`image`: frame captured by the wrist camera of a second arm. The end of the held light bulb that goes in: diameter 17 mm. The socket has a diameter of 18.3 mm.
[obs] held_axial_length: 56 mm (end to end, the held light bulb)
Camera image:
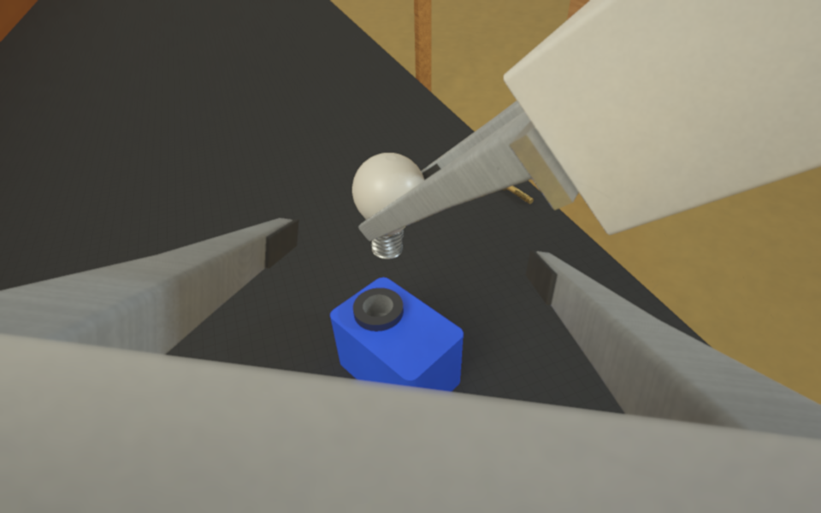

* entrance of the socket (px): (377, 305)
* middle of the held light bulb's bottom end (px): (386, 249)
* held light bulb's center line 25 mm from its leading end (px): (388, 212)
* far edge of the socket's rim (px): (377, 294)
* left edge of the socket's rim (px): (362, 307)
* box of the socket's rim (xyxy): [362, 294, 392, 316]
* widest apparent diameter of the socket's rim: 30 px
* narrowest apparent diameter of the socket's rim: 22 px
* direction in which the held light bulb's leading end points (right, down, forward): [-0.06, 0.76, 0.64]
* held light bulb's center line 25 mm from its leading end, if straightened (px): (383, 212)
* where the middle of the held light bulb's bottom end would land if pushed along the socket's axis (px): (391, 306)

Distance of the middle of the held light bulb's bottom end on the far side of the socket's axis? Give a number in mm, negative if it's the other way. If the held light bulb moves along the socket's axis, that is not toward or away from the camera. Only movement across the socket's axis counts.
-2

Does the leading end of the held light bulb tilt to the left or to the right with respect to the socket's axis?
left
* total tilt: 5°
